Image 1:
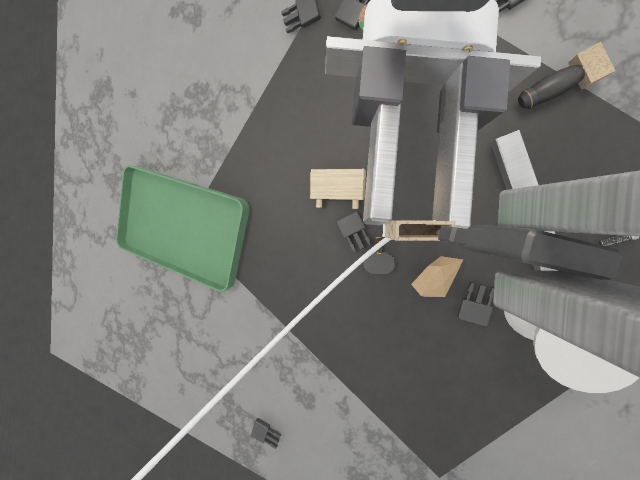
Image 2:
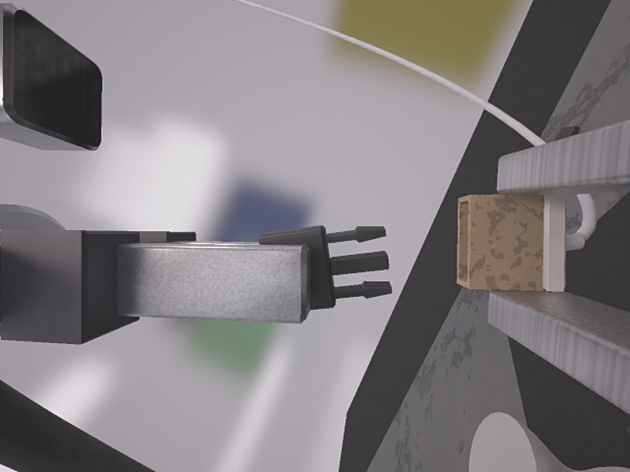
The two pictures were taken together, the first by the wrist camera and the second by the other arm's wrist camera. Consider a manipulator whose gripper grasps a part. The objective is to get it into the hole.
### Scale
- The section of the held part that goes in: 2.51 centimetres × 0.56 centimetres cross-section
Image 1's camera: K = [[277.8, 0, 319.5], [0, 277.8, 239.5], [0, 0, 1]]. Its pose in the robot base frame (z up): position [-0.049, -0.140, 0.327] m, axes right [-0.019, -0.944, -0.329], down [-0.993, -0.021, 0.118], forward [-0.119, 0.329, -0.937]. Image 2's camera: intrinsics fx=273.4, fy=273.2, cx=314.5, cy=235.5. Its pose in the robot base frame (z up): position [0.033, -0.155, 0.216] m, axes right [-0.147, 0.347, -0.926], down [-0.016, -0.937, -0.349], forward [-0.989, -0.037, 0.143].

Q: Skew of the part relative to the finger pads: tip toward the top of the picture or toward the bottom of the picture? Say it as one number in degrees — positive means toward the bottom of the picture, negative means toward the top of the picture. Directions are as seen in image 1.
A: -1.9

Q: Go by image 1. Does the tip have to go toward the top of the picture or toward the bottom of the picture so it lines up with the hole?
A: Up

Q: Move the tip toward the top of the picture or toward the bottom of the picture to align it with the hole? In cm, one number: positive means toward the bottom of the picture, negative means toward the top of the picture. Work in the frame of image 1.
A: -0.11

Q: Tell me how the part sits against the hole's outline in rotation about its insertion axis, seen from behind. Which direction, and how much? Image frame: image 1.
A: Clockwise, 12.1 degrees

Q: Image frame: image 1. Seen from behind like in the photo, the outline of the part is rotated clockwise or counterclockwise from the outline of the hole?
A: clockwise

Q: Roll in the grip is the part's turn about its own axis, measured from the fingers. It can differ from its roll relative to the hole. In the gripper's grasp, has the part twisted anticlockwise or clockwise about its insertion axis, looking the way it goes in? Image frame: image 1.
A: Clockwise

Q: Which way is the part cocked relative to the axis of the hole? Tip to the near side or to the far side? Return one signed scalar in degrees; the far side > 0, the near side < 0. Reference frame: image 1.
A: -8.2

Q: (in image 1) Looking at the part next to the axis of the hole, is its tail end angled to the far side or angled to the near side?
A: Far side

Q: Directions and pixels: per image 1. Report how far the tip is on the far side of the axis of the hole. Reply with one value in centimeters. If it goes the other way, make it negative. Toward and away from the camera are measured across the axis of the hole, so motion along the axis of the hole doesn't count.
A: +0.68

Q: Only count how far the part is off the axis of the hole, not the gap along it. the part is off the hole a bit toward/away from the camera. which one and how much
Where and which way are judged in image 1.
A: away, 6.8 mm
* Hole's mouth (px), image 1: (425, 230)
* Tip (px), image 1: (464, 238)
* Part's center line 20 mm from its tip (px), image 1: (505, 245)
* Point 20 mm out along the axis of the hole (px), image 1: (444, 233)
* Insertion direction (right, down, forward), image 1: [-0.01, -0.08, 1.00]
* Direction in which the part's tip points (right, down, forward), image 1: [-0.15, -0.11, 0.98]
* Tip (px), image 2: (387, 259)
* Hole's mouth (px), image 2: (463, 241)
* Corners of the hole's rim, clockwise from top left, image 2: (459, 202), (468, 200), (467, 283), (458, 279)
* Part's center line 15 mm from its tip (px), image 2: (343, 264)
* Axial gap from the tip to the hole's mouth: 2.35 cm
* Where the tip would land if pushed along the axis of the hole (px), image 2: (460, 261)
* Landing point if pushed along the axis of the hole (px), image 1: (439, 234)

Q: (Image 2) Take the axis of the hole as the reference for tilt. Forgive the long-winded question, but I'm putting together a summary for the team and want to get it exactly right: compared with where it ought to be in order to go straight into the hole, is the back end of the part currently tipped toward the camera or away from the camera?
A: Away

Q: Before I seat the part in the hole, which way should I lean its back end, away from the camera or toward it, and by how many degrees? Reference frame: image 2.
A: Toward the camera, by 2.4 degrees.
